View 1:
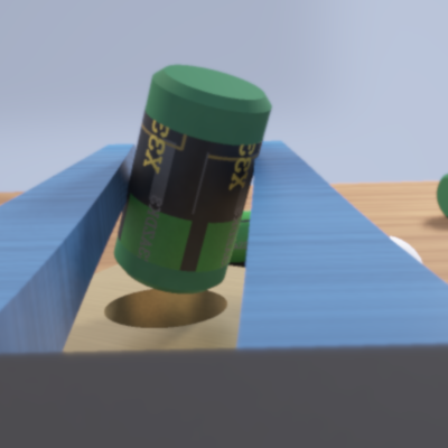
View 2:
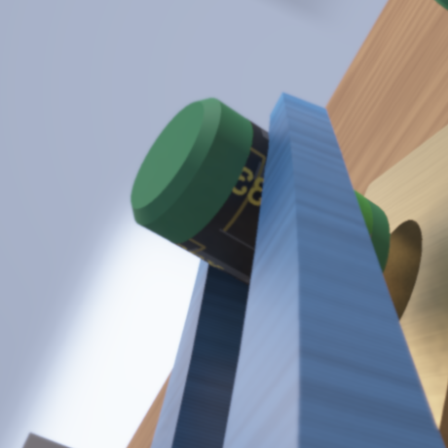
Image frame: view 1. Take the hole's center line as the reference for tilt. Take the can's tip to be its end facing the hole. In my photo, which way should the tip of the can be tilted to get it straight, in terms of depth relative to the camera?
Toward the camera
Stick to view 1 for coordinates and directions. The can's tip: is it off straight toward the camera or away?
Away, by 11°.
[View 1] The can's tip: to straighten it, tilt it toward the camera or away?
Toward, by 11°.
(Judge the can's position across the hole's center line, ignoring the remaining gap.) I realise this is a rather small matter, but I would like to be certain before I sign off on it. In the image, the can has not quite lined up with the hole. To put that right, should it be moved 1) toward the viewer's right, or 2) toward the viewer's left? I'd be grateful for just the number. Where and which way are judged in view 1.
2
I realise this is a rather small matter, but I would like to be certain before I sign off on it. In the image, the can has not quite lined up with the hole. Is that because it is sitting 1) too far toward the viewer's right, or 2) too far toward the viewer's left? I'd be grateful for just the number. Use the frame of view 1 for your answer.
1
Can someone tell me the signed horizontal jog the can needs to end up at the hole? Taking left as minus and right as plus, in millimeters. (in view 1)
-0.9 mm
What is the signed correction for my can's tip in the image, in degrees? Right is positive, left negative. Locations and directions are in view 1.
15°
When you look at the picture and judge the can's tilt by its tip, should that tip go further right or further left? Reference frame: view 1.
The tip should go further right.
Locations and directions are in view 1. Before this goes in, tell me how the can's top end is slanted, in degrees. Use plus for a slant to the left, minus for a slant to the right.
-15°
